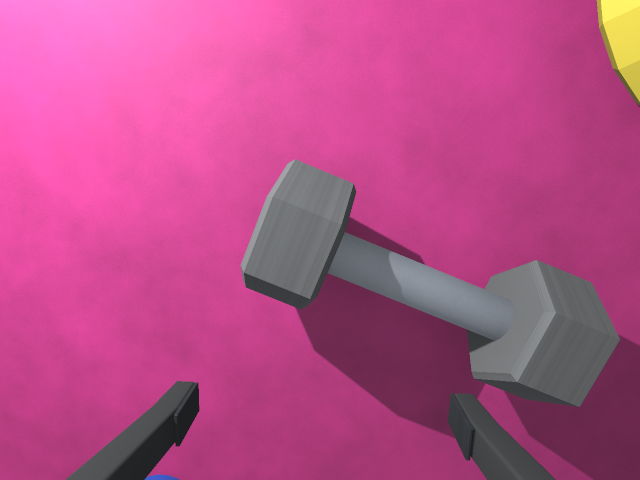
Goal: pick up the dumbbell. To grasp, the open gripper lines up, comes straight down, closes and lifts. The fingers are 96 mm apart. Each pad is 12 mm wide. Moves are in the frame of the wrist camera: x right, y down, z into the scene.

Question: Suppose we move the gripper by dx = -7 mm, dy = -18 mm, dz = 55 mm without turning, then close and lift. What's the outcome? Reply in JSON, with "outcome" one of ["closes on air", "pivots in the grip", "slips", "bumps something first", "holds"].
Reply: {"outcome": "closes on air"}

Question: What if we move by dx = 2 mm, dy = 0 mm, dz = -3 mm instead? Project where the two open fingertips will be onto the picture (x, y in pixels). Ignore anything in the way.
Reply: [201, 399] and [457, 411]

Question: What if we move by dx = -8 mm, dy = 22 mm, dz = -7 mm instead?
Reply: [171, 463] and [433, 476]

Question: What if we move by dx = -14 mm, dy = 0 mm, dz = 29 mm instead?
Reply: [190, 370] and [397, 379]

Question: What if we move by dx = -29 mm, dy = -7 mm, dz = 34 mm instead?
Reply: [161, 351] and [362, 359]
